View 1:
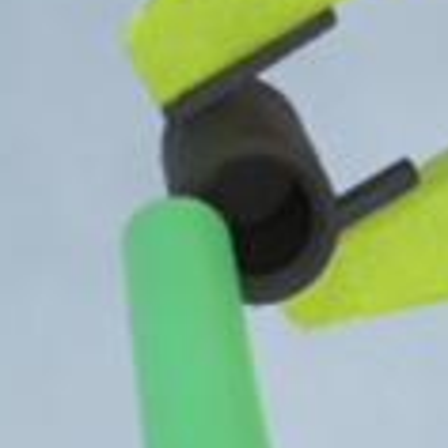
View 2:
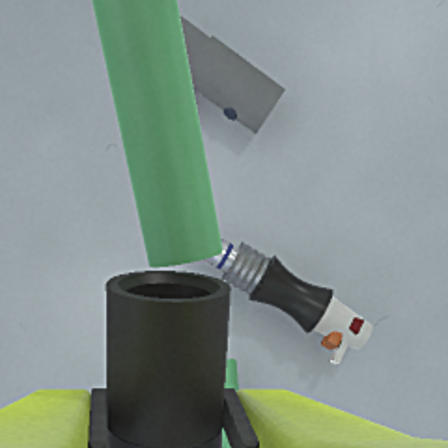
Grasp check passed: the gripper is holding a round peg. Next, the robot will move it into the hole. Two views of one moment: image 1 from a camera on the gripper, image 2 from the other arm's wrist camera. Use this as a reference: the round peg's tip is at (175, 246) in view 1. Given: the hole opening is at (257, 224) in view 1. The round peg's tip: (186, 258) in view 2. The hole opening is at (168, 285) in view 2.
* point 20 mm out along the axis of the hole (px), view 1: (282, 304)
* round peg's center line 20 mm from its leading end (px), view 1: (197, 389)
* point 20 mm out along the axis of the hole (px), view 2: (173, 100)
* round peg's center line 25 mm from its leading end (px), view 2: (142, 41)
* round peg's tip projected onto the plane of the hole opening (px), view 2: (185, 271)
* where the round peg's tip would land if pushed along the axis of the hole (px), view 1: (174, 240)

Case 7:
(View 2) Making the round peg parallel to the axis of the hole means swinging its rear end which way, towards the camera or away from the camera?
towards

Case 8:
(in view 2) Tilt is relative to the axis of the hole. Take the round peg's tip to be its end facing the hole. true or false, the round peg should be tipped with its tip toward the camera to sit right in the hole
false

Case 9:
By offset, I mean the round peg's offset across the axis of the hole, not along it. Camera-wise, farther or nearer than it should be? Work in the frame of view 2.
Farther

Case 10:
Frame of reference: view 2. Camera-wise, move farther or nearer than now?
Nearer

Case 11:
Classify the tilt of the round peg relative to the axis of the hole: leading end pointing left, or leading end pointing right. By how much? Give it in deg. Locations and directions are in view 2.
right, 13 deg
